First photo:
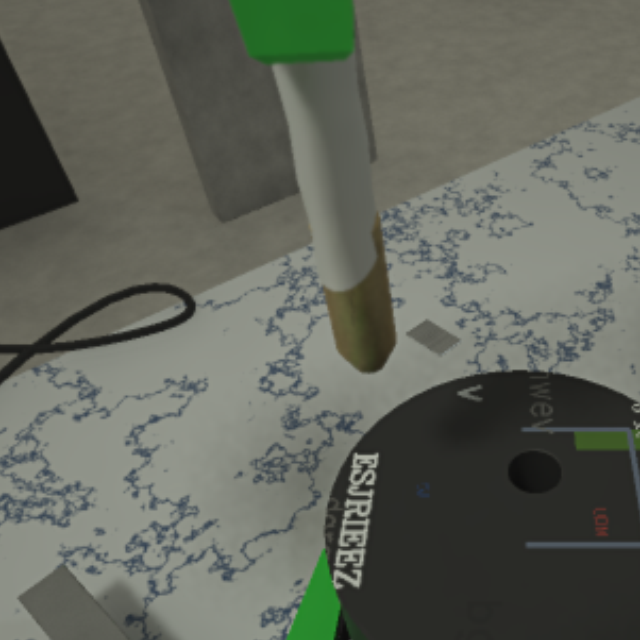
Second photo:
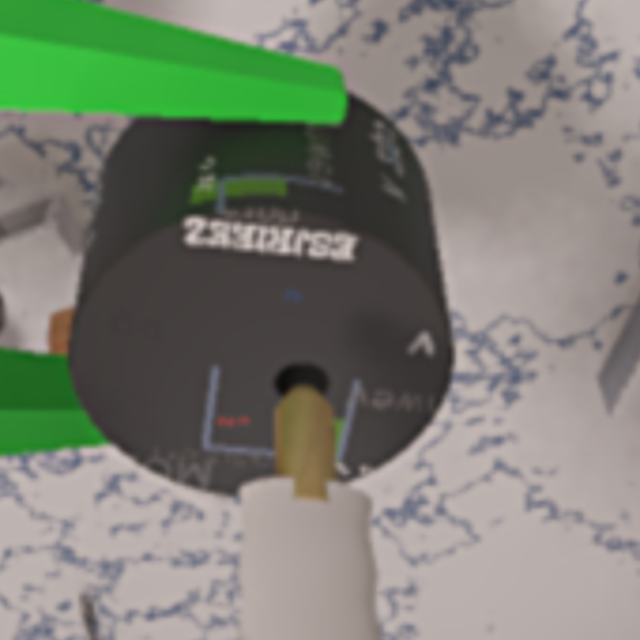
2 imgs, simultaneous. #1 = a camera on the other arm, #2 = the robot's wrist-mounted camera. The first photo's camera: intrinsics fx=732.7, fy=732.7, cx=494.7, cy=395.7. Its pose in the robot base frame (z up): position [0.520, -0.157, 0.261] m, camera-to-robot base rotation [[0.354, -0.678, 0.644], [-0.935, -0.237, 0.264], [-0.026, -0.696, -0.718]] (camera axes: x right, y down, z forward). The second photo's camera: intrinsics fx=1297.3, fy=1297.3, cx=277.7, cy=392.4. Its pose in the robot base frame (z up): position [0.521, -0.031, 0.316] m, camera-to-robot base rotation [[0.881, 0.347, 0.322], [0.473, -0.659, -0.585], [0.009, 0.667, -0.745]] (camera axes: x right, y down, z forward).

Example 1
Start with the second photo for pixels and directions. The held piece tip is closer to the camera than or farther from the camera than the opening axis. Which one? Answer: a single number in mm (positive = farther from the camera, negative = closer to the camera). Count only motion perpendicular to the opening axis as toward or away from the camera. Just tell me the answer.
-20.7

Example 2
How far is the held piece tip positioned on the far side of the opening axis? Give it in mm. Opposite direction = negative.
-20.7
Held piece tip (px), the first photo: [370, 363]
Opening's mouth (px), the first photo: [534, 470]
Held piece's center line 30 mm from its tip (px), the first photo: [326, 116]
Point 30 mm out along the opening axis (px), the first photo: [543, 309]
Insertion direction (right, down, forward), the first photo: [0.00, 0.69, 0.72]
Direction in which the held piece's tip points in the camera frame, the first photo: [0.01, 0.70, 0.72]
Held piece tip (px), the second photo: [303, 396]
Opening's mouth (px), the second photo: [301, 383]
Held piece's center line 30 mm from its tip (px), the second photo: [309, 597]
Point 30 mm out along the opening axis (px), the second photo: [306, 544]
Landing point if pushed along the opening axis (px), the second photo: [299, 269]
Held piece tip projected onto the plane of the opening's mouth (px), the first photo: [392, 488]
